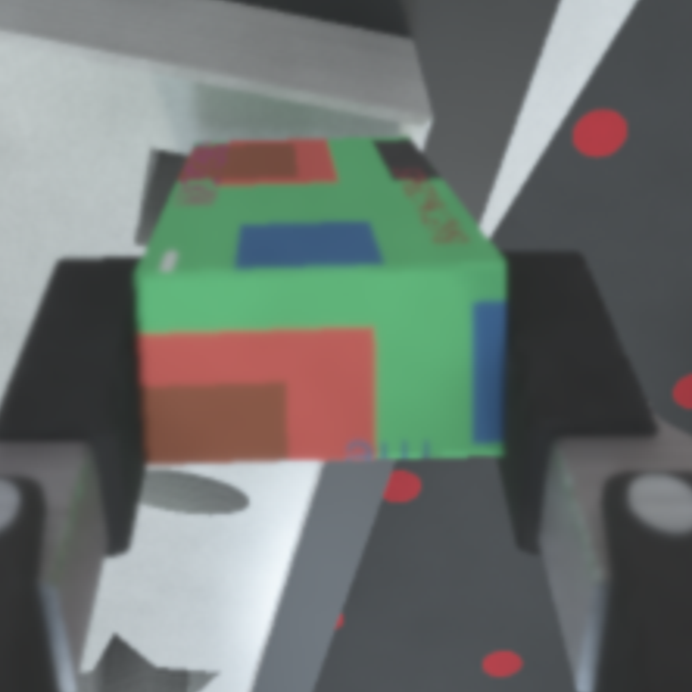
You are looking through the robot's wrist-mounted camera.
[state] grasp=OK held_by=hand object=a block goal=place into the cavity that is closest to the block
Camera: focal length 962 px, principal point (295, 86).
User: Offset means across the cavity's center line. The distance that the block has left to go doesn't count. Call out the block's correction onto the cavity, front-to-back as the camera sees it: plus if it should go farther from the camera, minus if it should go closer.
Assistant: +8.1 mm

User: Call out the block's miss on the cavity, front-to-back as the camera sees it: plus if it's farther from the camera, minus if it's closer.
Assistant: -8.1 mm

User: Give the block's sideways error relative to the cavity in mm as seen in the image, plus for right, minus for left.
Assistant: +8.9 mm

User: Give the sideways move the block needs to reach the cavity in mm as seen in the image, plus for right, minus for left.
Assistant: -8.9 mm

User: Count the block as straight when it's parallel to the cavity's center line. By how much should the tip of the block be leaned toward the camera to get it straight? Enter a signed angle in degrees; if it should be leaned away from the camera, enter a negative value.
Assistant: 18°

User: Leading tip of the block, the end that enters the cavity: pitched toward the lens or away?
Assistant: Away

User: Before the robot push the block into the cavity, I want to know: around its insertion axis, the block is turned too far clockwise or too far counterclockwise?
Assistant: Too far counterclockwise

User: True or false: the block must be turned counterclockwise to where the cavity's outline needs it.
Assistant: False
